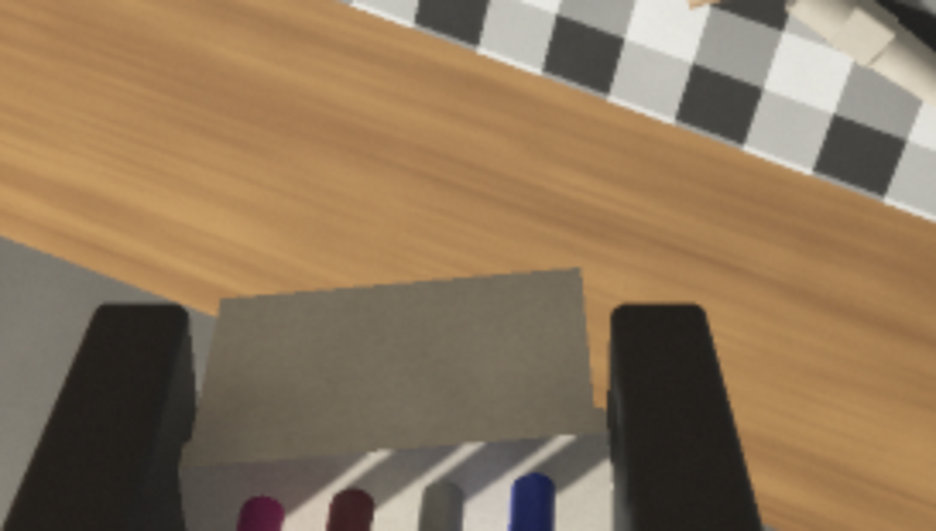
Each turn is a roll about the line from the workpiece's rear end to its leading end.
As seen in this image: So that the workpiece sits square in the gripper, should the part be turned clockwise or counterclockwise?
clockwise
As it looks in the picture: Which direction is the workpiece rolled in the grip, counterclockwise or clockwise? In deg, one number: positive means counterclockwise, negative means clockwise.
+6
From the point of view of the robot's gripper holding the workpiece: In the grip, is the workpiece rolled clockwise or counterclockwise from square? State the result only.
counterclockwise
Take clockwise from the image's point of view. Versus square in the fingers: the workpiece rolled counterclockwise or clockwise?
counterclockwise
